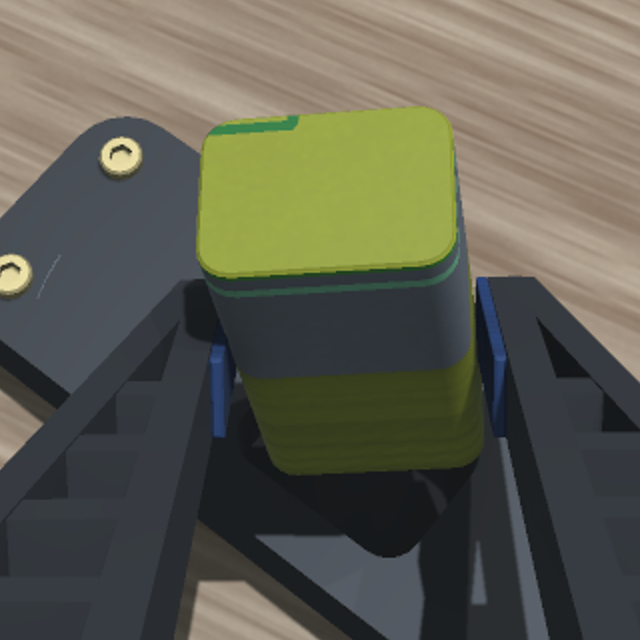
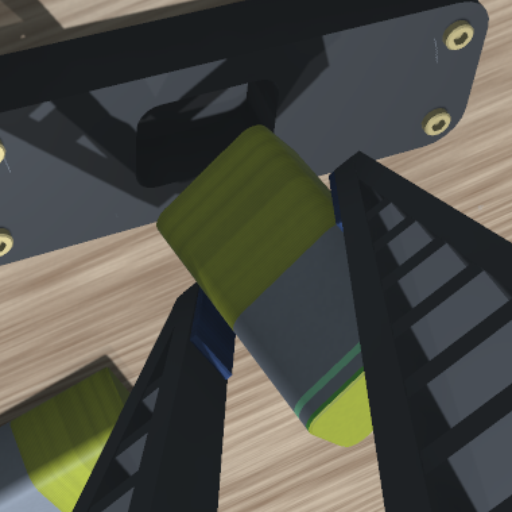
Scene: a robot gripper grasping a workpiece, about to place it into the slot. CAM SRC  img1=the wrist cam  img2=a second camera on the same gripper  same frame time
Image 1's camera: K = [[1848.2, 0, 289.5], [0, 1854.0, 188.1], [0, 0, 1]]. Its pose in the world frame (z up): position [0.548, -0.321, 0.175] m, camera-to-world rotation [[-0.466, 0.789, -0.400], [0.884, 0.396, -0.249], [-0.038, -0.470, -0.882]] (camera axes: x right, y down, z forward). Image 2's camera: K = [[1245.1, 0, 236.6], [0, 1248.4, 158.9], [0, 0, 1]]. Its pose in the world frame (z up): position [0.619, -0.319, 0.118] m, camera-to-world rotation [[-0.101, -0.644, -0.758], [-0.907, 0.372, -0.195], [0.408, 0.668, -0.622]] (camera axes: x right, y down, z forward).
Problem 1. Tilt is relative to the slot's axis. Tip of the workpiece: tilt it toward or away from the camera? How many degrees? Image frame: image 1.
Away, 5°

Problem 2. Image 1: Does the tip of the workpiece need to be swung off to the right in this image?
No.

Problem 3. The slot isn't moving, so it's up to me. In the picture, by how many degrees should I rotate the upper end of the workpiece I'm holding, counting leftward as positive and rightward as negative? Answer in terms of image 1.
-6°

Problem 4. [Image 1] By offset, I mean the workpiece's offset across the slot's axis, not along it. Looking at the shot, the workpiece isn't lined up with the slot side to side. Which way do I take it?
Left

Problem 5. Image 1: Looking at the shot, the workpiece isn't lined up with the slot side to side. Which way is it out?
Right

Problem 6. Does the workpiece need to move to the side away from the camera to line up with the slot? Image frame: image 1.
No

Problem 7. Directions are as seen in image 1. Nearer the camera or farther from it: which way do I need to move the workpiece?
Nearer the camera.

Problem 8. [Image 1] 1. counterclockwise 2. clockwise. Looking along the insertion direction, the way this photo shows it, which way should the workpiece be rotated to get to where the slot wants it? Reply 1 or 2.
2

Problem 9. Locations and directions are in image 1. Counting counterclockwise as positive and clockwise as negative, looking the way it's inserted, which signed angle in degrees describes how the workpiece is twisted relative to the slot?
38°
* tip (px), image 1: (375, 400)
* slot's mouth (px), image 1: (357, 443)
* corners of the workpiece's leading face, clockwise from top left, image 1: (271, 337), (479, 325), (485, 467), (268, 477)
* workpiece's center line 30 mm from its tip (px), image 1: (333, 224)
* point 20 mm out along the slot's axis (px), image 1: (356, 360)
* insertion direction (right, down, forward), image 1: [0.04, 0.47, 0.88]
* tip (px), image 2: (227, 189)
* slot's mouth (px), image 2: (207, 134)
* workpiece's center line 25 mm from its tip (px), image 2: (337, 323)
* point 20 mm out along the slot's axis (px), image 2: (270, 240)
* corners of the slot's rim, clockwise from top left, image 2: (136, 110), (281, 74), (270, 156), (135, 193)
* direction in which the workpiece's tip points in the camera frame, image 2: [-0.53, -0.63, 0.57]
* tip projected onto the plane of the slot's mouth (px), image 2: (201, 145)
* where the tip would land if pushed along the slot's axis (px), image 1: (375, 434)

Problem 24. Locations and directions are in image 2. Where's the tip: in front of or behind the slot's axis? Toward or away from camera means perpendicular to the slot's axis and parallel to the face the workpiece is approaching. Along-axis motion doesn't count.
behind

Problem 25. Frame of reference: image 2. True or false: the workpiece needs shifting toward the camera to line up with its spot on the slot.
True

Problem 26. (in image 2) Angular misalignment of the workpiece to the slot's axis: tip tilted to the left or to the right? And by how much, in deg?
left, 7°
